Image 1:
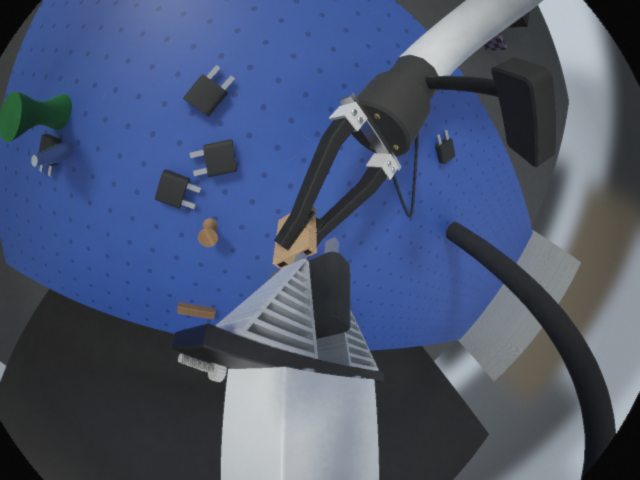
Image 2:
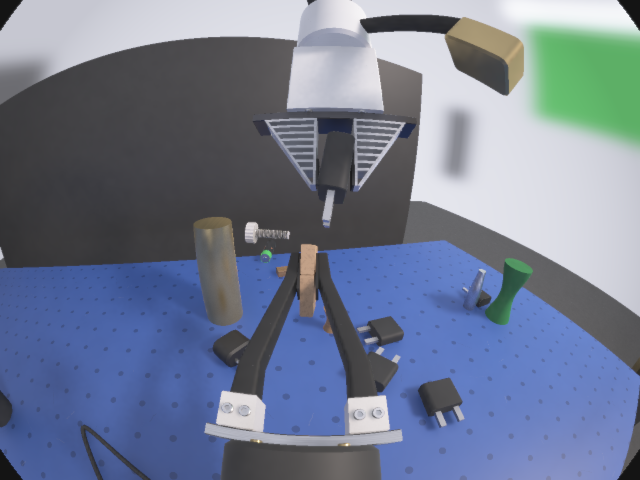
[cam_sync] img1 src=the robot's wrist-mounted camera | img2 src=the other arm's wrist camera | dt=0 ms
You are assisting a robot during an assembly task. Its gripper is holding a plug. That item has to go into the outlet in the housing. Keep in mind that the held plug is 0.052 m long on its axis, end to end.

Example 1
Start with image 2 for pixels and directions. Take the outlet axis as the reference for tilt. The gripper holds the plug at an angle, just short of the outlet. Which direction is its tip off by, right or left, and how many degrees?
Left, 9 degrees
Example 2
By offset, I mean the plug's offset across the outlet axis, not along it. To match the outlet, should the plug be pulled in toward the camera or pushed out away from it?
Pushed out
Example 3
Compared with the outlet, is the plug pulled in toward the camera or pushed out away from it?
Pulled in
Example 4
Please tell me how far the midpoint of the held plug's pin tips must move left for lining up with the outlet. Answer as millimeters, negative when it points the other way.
9.8
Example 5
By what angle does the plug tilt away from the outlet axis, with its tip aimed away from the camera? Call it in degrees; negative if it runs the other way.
-1
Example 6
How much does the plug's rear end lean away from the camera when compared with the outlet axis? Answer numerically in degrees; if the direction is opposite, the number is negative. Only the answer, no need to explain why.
1
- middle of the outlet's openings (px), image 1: (293, 258)
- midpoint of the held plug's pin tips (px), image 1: (316, 248)
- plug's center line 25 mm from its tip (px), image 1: (311, 282)
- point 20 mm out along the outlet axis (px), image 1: (292, 283)
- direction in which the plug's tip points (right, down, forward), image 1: [0.10, -0.65, 0.75]
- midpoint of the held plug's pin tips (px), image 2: (325, 224)
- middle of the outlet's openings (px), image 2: (310, 245)
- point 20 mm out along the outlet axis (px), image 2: (311, 217)
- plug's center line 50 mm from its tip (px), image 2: (339, 149)
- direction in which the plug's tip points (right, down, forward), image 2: [-0.18, 0.98, -0.07]
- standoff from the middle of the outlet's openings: 12.0 mm
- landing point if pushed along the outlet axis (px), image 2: (325, 244)
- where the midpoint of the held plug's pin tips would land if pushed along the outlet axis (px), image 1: (315, 233)
